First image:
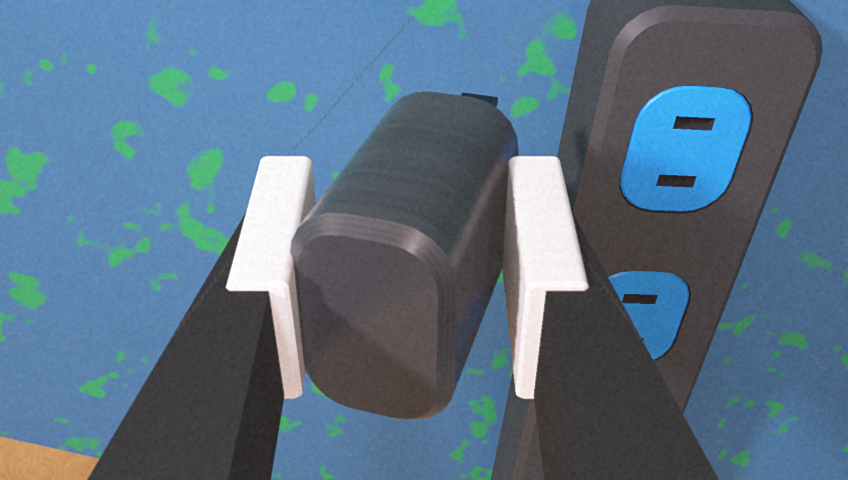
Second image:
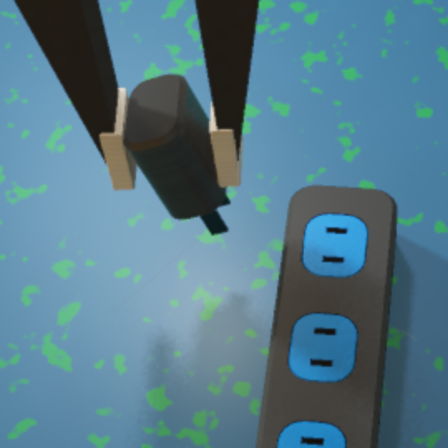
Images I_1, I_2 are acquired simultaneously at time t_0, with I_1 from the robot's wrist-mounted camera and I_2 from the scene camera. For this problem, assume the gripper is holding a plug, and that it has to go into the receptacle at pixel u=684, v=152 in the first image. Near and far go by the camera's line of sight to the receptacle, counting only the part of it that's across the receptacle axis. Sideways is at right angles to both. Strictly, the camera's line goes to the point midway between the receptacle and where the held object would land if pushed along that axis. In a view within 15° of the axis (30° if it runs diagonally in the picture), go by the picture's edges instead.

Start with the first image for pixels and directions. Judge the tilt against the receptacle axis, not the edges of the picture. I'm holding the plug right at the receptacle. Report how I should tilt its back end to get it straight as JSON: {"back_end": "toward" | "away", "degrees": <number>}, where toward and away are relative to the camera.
{"back_end": "away", "degrees": 10.9}
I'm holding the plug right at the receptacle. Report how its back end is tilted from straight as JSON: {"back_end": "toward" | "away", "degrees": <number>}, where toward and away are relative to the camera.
{"back_end": "toward", "degrees": 10.9}
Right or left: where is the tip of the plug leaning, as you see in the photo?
right
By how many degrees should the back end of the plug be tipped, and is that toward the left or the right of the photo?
16.8°, toward the right.
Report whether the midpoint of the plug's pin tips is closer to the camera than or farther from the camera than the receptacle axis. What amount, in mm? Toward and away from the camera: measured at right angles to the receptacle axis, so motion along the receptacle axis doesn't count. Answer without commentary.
Closer, 23.7 mm
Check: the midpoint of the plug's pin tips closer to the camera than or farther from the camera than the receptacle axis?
Closer
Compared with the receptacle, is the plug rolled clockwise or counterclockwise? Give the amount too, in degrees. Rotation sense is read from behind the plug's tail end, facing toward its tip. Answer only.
Counterclockwise, 4.8 degrees
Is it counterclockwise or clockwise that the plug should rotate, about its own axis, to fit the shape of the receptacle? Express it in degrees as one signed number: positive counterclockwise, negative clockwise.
-4.8
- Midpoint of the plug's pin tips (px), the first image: (479, 130)
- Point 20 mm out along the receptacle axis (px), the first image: (718, 214)
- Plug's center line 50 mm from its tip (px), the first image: (387, 297)
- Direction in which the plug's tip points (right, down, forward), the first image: [0.29, -0.54, 0.79]
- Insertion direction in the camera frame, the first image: [-0.05, -0.60, 0.80]
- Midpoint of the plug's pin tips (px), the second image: (221, 219)
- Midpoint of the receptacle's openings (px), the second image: (334, 245)
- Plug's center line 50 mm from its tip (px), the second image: (162, 123)
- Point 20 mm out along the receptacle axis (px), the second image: (335, 208)
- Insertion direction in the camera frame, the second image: [0.05, 0.53, 0.85]
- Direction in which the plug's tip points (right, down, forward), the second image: [0.38, 0.54, 0.75]
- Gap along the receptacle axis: 4.0 mm
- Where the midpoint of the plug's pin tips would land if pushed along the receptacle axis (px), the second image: (222, 226)
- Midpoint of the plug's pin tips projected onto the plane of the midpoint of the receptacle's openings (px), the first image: (476, 119)
